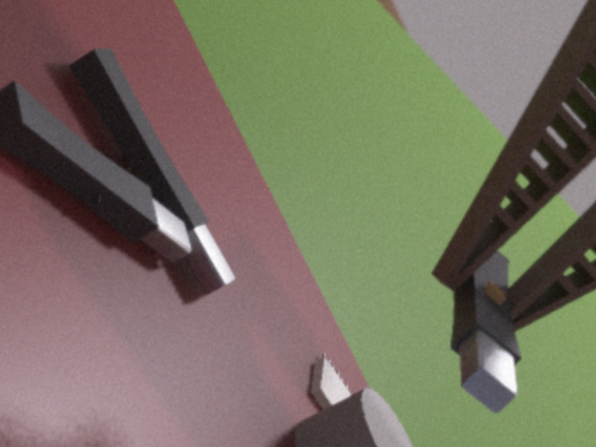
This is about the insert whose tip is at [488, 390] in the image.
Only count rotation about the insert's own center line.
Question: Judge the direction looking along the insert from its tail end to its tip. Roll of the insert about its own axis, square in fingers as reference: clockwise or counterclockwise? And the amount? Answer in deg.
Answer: Clockwise, 7°
